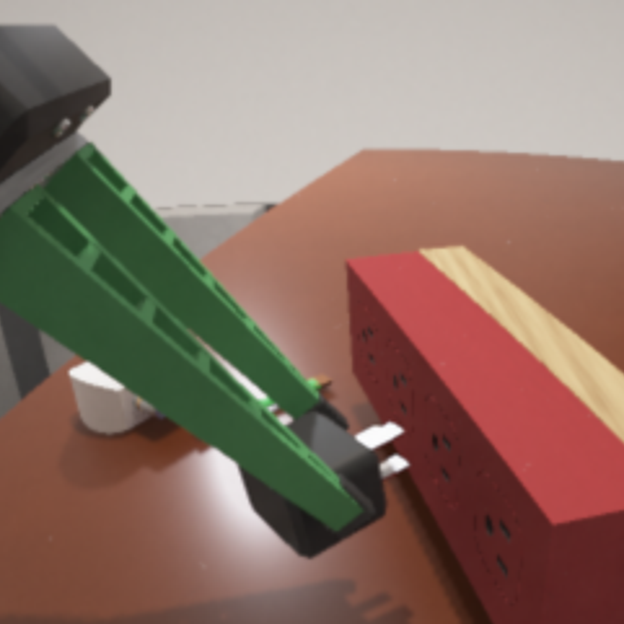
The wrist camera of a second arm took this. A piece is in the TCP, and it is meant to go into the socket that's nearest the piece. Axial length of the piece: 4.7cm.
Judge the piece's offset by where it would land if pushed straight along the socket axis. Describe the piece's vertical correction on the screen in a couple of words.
Move it down
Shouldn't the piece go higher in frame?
No
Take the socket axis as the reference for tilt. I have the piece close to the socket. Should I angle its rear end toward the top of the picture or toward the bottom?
Top
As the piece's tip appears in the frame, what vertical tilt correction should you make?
Tip tilted down
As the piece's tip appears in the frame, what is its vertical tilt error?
Tip tilted up
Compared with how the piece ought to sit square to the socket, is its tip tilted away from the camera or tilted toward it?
Away from the camera
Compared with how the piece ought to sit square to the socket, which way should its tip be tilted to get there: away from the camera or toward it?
Toward it
